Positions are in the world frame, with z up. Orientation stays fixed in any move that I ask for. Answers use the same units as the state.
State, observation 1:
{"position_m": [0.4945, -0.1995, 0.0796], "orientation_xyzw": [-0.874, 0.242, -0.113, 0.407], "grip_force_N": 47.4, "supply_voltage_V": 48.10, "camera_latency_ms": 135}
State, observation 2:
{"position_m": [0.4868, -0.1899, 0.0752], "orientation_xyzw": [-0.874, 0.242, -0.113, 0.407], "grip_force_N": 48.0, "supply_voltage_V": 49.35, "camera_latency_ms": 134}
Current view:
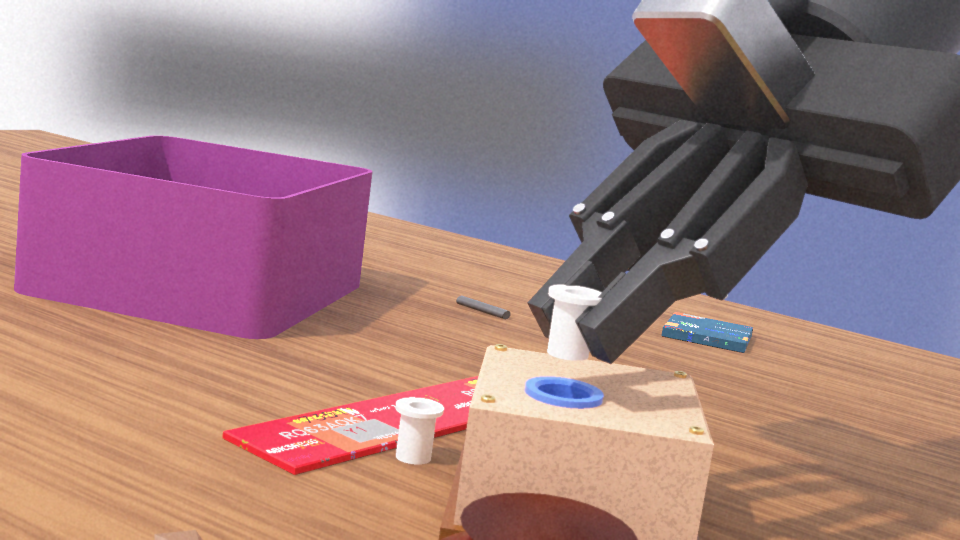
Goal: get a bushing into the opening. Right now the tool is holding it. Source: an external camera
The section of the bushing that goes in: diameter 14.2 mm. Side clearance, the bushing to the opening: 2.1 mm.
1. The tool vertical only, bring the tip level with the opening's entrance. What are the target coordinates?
[0.4868, -0.1899, 0.0628]
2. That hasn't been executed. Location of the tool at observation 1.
[0.4945, -0.1995, 0.0796]
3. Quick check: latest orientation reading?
[-0.874, 0.242, -0.113, 0.407]
